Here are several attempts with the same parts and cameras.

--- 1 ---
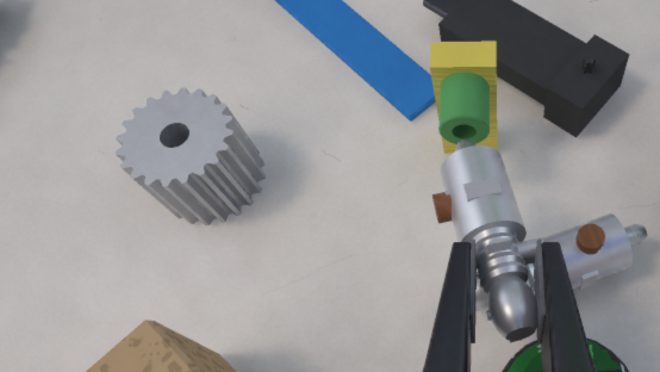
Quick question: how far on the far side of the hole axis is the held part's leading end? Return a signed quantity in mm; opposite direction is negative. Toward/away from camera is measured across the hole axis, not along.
0
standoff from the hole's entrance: 4 mm

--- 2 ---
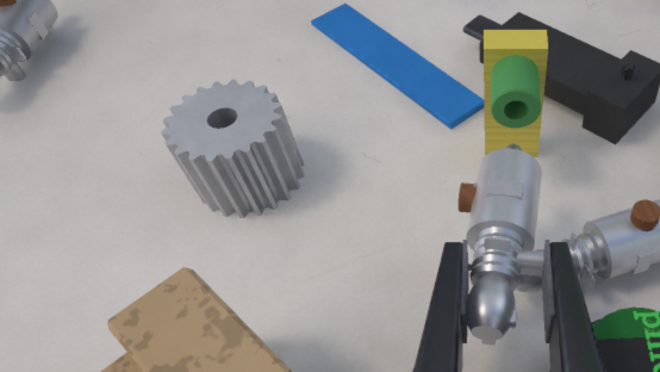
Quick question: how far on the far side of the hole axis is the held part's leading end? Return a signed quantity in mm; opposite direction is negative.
6
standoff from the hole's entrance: 8 mm

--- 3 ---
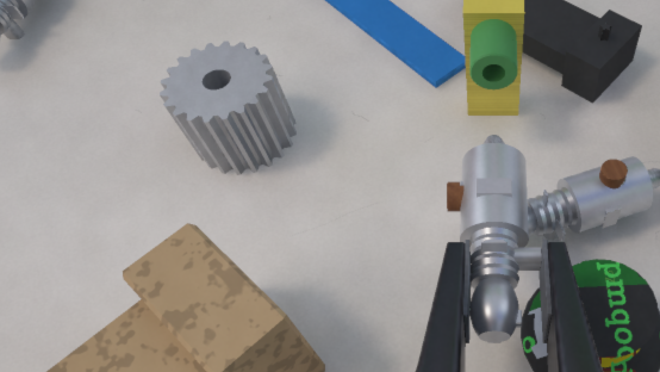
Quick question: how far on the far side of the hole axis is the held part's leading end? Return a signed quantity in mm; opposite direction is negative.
0
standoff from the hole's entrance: 23 mm

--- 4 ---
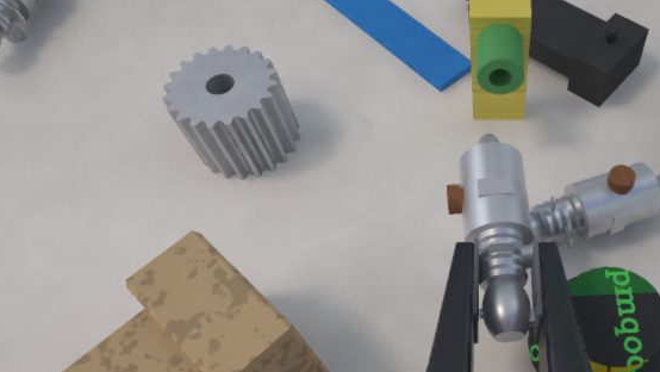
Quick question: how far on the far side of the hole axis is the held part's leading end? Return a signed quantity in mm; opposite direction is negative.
0
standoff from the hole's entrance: 21 mm

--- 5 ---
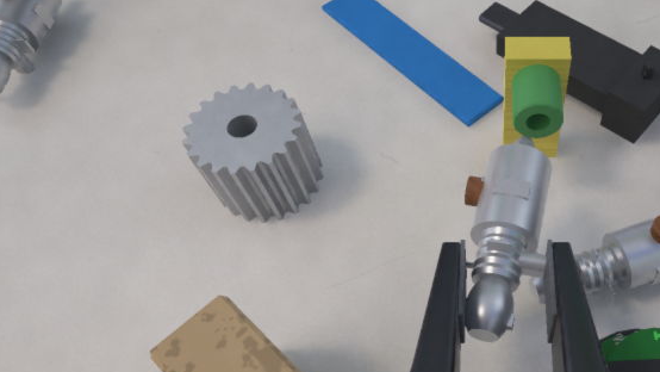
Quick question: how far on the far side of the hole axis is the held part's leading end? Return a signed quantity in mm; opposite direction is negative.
0
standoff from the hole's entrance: 6 mm

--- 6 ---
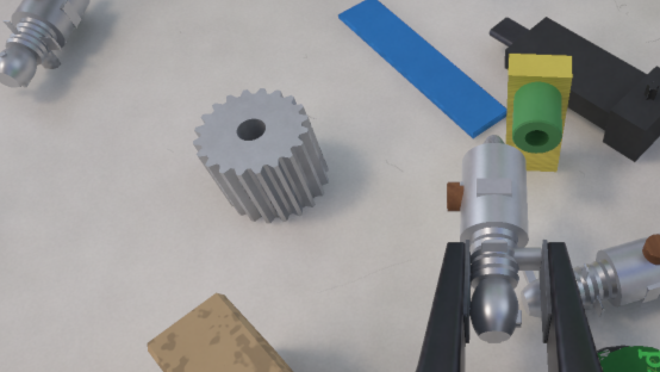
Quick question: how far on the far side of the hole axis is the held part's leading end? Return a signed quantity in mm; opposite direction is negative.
-4
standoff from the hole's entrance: 4 mm

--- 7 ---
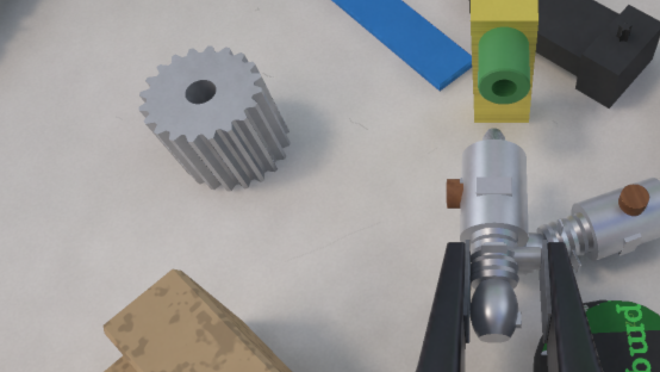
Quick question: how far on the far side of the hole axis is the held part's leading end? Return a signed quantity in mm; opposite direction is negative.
5
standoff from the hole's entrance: 9 mm

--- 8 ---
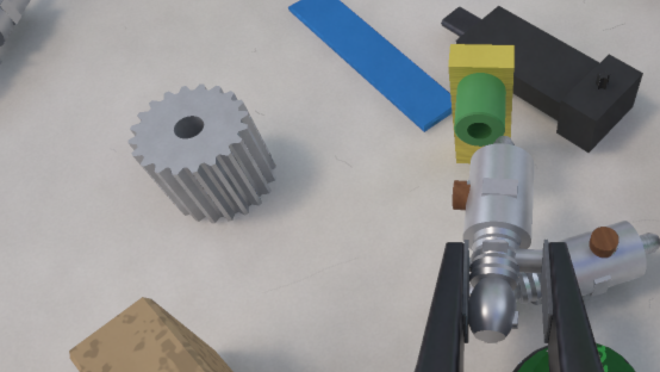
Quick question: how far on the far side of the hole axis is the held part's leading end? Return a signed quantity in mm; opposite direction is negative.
0
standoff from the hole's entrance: 3 mm
